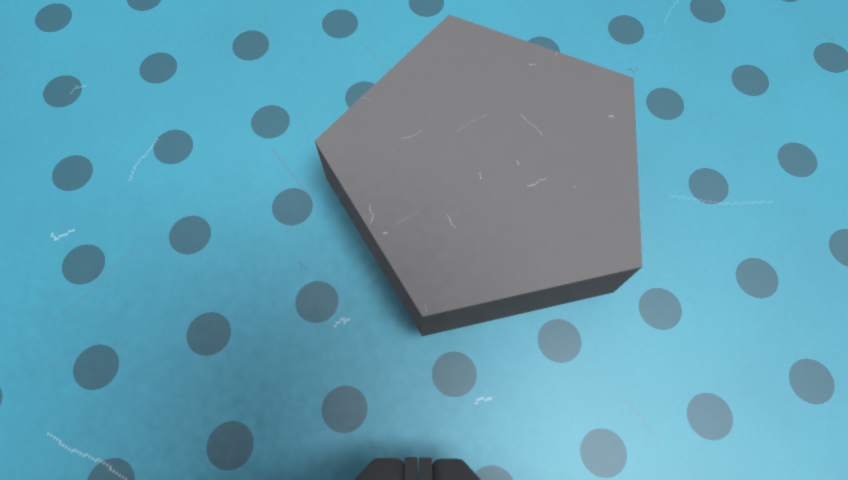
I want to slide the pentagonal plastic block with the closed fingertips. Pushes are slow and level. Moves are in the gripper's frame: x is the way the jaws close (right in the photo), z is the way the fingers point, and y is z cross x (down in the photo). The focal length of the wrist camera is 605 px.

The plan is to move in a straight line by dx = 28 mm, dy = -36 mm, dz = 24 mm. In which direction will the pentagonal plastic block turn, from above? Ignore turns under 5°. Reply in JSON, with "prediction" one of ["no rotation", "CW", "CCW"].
{"prediction": "CCW"}

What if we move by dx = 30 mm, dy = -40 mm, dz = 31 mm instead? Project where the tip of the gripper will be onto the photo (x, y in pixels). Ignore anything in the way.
(569, 214)
